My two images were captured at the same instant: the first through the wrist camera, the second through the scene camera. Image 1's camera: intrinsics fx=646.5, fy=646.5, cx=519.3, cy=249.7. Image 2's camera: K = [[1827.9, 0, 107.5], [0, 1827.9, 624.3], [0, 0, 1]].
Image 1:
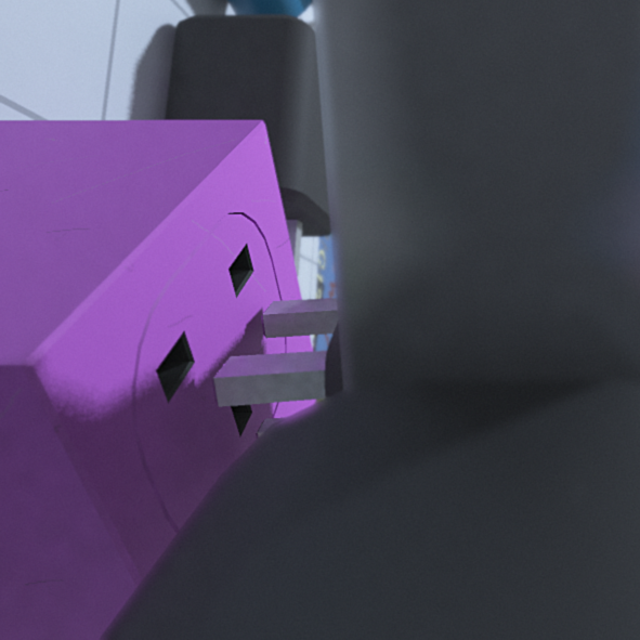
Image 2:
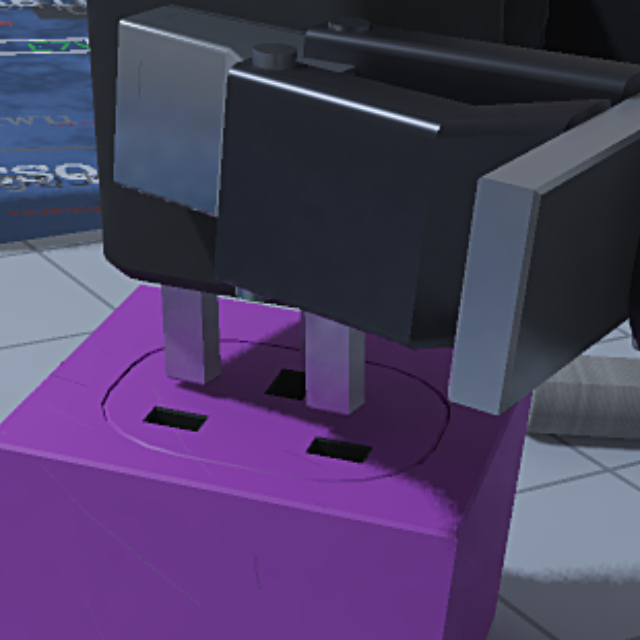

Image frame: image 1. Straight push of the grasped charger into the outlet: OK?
Not yet. Swing the grasped charger's back end 4.1° down in the image and 4.6° toward the camera, pivoting on its tip. Twist it 15.7° counterclockwise, as seen from its back end. Move the grasped charger 5.8 mm up in the image and 4.0 mm toward the camera. Then slide it straight in.
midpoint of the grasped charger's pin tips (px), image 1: (255, 405)
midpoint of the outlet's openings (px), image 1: (228, 365)
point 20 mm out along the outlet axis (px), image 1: (365, 365)
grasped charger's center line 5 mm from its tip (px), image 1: (289, 402)
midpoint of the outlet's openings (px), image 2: (276, 405)
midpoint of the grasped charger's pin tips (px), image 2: (300, 368)
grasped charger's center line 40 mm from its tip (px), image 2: (295, 67)
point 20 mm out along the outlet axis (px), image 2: (289, 262)
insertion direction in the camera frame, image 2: [-0.03, 0.85, 0.53]
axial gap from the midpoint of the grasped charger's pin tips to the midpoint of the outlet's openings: 2.8 mm
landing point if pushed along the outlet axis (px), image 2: (298, 387)
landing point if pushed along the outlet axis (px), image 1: (236, 405)
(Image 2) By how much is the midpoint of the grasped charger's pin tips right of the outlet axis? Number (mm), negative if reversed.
+2.6
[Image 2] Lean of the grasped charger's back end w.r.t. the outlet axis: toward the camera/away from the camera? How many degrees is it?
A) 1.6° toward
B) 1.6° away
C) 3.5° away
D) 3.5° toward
B
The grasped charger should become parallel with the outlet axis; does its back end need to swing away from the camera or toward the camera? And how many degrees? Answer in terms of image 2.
toward, 1.6°
